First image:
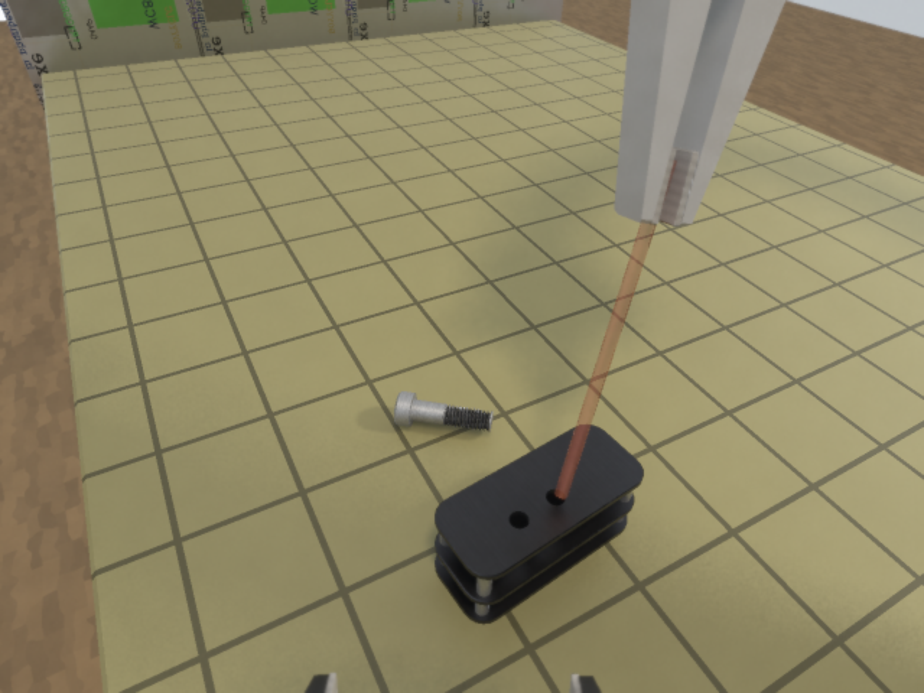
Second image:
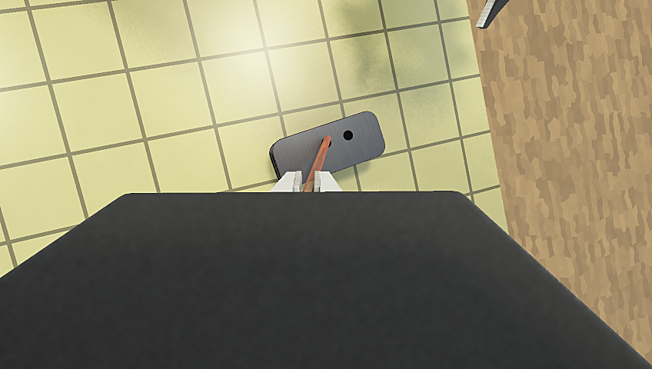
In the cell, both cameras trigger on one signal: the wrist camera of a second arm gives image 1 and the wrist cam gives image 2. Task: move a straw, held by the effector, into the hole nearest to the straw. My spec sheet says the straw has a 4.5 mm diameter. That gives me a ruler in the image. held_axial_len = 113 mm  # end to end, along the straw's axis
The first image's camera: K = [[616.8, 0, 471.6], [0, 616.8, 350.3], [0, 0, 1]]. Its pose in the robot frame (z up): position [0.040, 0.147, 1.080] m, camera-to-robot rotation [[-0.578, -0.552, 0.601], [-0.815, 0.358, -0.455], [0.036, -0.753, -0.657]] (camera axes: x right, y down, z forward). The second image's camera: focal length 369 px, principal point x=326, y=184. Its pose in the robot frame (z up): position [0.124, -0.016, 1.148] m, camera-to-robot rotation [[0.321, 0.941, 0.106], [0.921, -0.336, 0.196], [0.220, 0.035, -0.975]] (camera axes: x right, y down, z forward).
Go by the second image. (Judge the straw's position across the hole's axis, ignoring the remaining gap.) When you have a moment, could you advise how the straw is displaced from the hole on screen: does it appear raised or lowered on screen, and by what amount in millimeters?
Raised, 2.6 mm

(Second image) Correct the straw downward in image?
Yes

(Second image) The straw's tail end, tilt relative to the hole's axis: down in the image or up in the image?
down

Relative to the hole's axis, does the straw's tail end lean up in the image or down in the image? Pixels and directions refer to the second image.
down

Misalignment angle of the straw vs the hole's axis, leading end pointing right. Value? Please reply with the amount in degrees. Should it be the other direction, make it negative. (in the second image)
17

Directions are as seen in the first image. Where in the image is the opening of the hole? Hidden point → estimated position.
x=555, y=497

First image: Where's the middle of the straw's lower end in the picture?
x=560, y=494

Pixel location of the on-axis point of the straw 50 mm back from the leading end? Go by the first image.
x=604, y=361

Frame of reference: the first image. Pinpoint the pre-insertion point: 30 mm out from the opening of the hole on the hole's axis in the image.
x=567, y=441

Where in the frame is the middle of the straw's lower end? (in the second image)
x=327, y=138

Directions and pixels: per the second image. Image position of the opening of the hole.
x=326, y=142

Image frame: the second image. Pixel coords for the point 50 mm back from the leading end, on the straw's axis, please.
x=320, y=158

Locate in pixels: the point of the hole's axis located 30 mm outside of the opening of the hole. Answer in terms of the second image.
x=337, y=139

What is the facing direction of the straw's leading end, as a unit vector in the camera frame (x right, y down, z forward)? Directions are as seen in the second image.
[0.08, -0.33, 0.94]

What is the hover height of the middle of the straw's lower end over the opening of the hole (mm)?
4.8 mm

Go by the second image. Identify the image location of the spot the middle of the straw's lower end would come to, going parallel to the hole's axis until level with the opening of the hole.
x=325, y=139

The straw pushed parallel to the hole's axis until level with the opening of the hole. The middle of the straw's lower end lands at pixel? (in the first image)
x=559, y=503
